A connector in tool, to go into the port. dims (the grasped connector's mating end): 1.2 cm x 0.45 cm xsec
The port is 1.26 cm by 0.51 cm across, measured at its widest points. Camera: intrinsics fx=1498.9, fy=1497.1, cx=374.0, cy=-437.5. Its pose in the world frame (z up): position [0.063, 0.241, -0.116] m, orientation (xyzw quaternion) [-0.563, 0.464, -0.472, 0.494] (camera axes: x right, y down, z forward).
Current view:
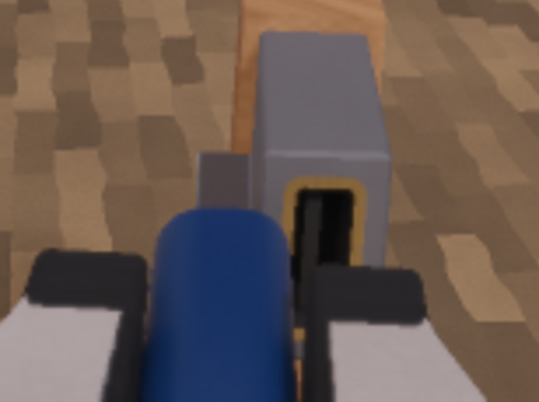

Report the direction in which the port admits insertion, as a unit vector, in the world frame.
[0.98, 0.21, 0.00]
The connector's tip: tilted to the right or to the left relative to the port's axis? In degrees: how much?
0°
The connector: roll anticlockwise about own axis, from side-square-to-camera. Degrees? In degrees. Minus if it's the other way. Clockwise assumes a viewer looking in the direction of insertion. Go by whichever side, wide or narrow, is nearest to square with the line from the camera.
-3
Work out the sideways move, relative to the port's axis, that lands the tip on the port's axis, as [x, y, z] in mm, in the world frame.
[1.9, -8.8, -5.3]
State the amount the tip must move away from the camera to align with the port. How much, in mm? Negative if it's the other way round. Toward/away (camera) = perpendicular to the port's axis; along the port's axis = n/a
6.1
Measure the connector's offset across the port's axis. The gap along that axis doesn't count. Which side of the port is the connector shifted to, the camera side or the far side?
The camera side, 6.1 mm.
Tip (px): [219, 220]
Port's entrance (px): [320, 258]
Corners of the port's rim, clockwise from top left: [296, 187], [355, 189], [345, 329], [285, 328]
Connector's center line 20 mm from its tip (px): [215, 371]
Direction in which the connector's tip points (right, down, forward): [-0.09, -0.09, 0.99]
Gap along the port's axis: 3.9 mm
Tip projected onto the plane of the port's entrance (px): [220, 197]
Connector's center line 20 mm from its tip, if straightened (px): [214, 364]
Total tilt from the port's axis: 1°
